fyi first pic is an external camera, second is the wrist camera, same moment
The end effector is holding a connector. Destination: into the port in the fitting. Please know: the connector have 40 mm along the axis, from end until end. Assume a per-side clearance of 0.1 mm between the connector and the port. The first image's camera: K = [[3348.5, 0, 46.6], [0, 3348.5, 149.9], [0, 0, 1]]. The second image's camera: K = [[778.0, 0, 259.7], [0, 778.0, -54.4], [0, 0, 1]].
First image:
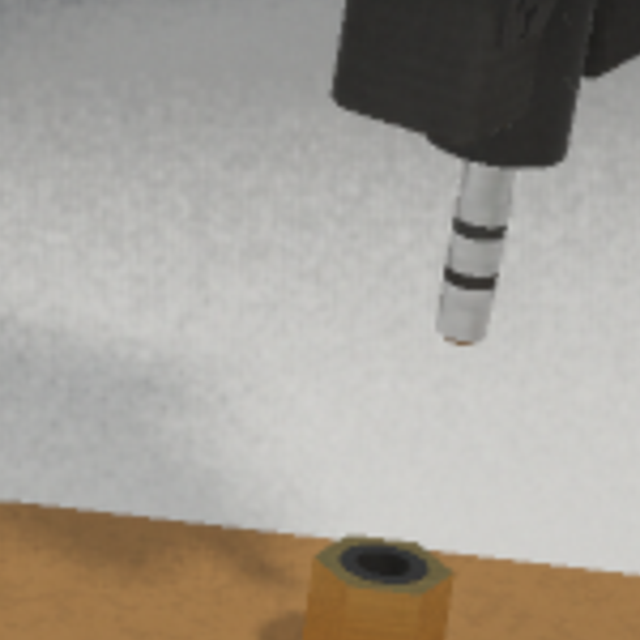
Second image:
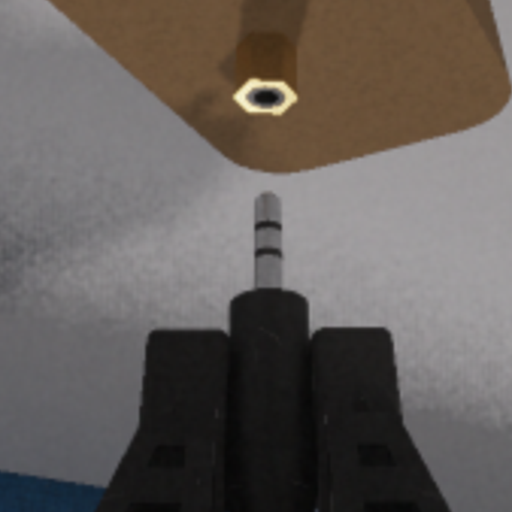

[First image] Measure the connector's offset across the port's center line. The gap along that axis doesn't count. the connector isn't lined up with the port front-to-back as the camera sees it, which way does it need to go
back, away from the camera

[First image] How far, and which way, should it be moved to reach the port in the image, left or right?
2.9 mm left

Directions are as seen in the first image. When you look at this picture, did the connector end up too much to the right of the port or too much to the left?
right

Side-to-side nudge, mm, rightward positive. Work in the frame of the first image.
-2.9 mm
